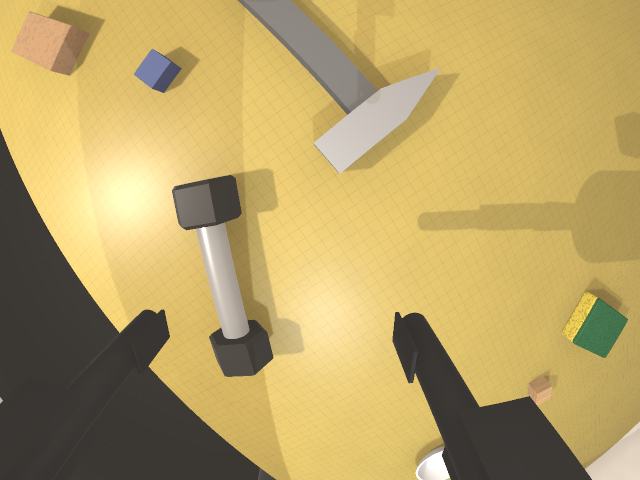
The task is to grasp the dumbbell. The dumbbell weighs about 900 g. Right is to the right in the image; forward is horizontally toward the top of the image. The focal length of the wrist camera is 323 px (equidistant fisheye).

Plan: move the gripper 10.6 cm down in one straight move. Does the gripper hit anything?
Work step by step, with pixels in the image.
Path of the gripper's tip: [275, 328] to [294, 250]
Height above the table: 16.2 cm to 5.6 cm
Nothing is in the way.
Answer: No.
